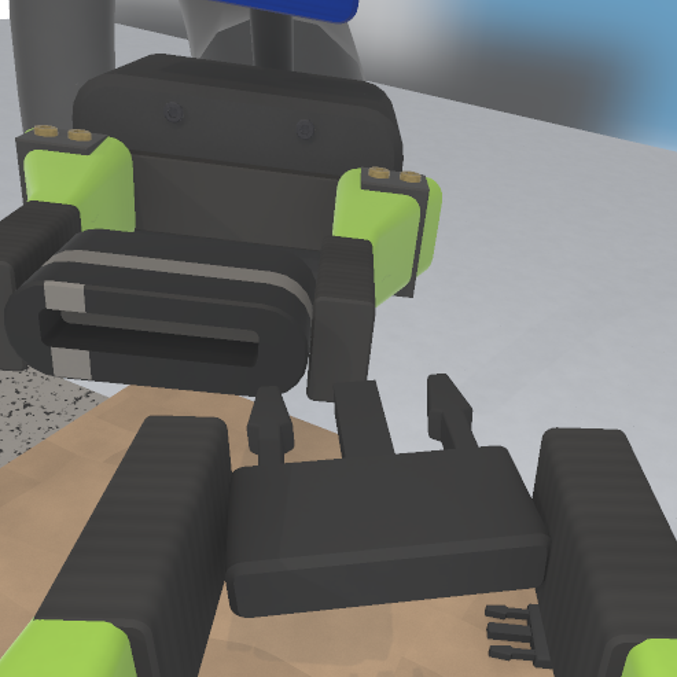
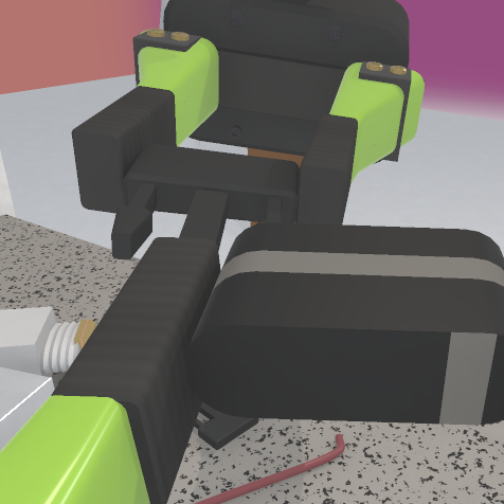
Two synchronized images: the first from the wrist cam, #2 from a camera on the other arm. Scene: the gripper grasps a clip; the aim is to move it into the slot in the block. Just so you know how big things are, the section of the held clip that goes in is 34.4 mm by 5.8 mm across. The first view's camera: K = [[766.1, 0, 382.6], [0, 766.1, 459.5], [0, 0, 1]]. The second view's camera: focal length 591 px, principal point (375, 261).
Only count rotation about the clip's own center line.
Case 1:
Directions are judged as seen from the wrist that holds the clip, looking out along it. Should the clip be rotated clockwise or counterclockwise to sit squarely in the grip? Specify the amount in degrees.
clockwise, 2°
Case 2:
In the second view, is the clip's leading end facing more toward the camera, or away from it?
toward
